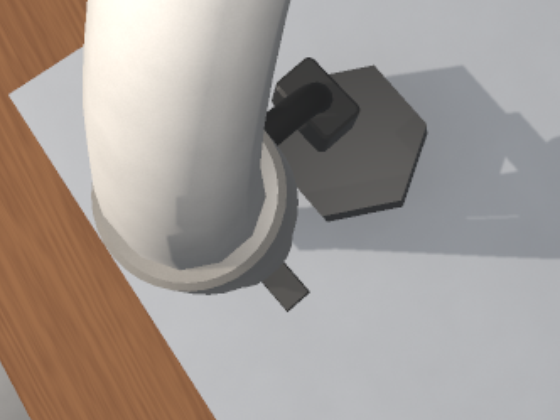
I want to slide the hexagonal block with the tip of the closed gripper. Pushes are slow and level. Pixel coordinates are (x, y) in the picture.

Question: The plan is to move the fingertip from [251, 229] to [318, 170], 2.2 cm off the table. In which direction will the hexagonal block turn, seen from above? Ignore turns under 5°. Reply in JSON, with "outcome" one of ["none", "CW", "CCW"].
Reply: {"outcome": "none"}
